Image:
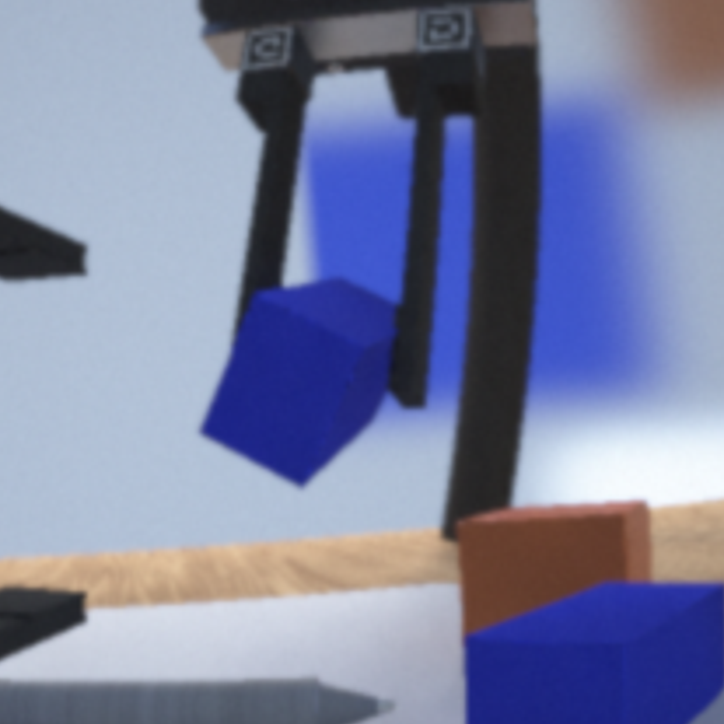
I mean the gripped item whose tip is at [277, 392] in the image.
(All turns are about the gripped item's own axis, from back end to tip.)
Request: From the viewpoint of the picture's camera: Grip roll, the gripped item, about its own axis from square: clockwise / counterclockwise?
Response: Clockwise
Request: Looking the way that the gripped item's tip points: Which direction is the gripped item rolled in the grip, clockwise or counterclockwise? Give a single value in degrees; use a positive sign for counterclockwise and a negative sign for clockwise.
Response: +26
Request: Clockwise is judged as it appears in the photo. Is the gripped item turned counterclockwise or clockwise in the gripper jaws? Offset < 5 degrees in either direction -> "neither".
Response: Clockwise
